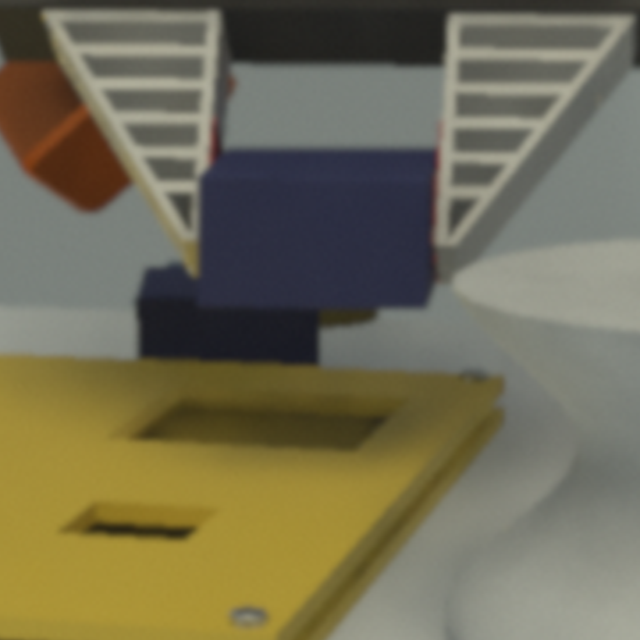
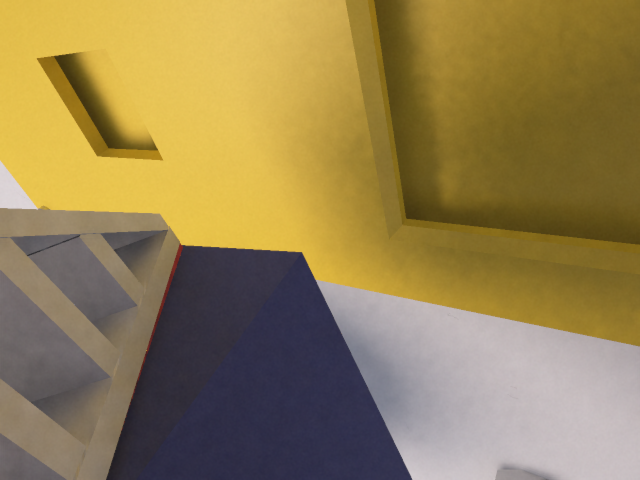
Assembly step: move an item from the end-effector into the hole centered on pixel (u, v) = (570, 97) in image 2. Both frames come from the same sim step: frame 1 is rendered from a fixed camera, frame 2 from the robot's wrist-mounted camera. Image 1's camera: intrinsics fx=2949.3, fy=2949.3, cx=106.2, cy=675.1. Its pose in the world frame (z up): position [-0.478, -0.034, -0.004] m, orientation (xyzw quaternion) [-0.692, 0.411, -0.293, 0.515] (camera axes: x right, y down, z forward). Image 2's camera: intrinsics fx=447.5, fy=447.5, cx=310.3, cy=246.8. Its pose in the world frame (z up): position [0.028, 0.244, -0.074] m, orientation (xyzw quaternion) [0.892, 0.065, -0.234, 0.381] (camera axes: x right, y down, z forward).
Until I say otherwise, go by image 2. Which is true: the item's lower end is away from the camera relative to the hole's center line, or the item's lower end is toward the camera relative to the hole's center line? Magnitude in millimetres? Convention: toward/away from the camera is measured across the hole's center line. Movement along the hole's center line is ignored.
away, 33.6 mm

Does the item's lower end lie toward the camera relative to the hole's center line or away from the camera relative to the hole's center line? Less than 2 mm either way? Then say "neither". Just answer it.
away

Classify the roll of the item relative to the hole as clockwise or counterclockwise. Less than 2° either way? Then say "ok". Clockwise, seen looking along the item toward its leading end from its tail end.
counterclockwise

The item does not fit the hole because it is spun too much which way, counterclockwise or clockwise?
counterclockwise

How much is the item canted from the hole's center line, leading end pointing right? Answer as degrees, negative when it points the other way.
0

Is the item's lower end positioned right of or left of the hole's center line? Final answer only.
left

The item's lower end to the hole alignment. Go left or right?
right
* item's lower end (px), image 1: [322, 289]
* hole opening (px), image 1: [261, 417]
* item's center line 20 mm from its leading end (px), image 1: [323, 177]
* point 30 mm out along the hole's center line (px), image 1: [261, 265]
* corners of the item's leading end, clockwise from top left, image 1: [227, 269], [441, 271], [426, 310], [197, 307]
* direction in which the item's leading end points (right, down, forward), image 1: [0.02, 0.95, 0.30]
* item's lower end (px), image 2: [237, 358]
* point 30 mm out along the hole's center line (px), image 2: [518, 293]
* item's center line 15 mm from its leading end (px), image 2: [160, 466]
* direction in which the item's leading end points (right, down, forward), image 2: [0.47, -0.65, 0.60]
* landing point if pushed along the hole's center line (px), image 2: [340, 212]
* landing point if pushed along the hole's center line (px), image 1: [322, 460]
